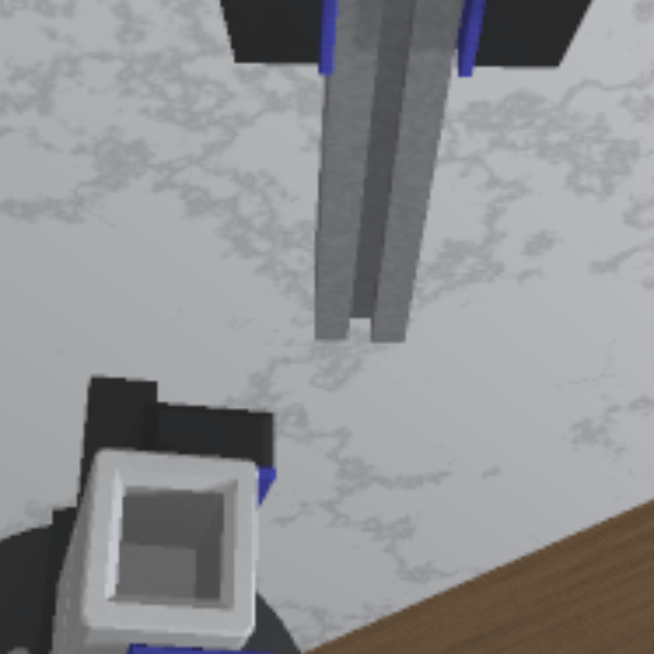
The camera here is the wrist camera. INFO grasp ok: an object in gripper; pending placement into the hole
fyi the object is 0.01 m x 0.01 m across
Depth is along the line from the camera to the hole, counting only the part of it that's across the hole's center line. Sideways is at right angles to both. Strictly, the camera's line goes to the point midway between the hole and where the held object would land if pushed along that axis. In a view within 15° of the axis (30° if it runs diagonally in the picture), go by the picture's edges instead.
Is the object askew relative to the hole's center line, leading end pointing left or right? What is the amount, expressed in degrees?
10 degrees right

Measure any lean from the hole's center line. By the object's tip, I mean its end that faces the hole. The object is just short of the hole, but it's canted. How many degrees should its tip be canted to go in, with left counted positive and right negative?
+10°

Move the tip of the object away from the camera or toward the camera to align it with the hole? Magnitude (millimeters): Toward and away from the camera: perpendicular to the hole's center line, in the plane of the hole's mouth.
33 mm toward

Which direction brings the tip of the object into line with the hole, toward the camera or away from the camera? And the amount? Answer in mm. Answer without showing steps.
33 mm toward

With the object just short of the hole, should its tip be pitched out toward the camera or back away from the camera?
Out toward the camera

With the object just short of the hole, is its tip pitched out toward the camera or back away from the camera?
Back away from the camera

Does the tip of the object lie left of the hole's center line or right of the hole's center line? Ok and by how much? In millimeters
6 mm right

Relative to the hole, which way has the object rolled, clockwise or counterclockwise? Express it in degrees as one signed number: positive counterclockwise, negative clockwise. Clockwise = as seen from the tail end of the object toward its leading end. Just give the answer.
0
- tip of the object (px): (358, 299)
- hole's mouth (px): (173, 538)
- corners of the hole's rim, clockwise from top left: (125, 481), (226, 489), (222, 597), (116, 590)
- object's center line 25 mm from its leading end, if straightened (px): (416, 191)
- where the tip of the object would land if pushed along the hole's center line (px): (356, 303)
